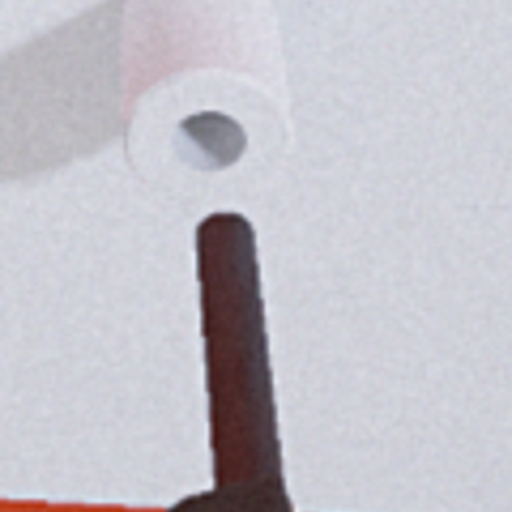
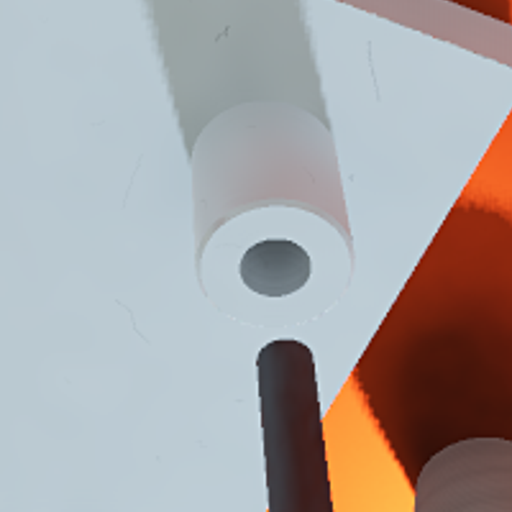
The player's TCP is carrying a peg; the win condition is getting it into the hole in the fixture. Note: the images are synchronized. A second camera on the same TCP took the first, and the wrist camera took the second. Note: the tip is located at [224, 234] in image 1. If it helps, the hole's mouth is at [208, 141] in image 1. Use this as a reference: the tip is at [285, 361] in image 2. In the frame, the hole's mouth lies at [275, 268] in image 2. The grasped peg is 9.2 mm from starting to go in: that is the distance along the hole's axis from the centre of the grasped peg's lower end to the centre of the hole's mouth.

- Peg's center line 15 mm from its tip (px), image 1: [243, 423]
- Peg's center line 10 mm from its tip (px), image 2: [297, 472]
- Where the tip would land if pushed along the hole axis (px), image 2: [275, 274]
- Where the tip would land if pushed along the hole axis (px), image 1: [216, 139]

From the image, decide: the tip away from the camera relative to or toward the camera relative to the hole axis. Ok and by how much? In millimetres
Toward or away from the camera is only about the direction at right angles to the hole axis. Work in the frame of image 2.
Away, 0.6 mm

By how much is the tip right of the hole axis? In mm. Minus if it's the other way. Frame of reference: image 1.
0.6
